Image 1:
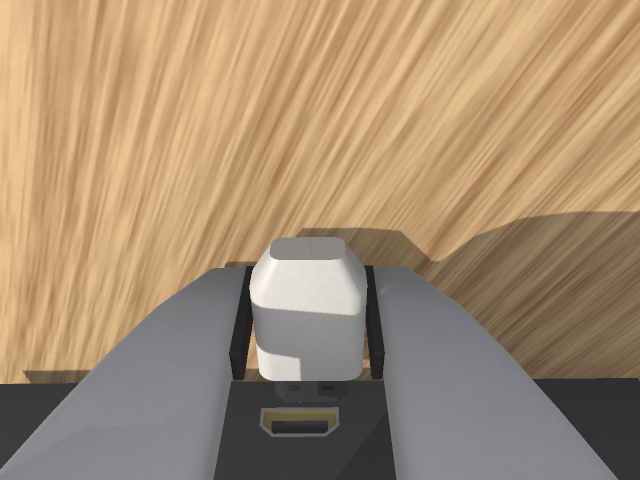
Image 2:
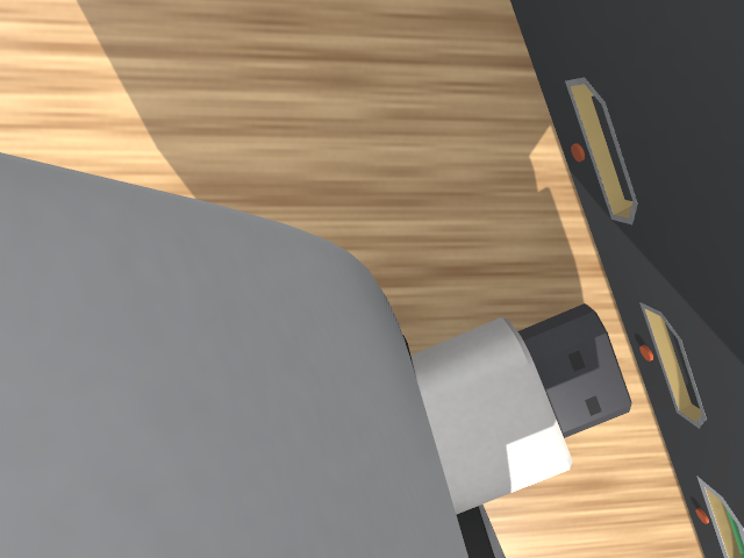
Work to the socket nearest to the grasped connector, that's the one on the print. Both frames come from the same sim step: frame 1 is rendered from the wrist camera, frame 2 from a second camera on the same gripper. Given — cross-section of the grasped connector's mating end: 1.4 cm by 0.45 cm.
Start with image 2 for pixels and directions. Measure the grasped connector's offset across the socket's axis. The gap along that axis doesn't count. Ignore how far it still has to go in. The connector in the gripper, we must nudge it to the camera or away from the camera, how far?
To the camera, 1.1 mm.
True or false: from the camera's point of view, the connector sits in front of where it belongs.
False
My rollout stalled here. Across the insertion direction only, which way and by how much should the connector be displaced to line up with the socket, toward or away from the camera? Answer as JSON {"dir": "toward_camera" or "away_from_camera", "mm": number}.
{"dir": "toward_camera", "mm": 1.1}
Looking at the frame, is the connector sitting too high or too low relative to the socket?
Too high
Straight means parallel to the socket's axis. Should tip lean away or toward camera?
away
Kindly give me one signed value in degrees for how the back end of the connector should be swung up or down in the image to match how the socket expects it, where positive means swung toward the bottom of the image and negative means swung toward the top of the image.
+4°
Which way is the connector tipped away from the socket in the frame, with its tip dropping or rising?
dropping
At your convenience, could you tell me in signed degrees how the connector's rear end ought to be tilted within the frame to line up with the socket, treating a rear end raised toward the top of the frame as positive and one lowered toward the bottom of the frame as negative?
-4°
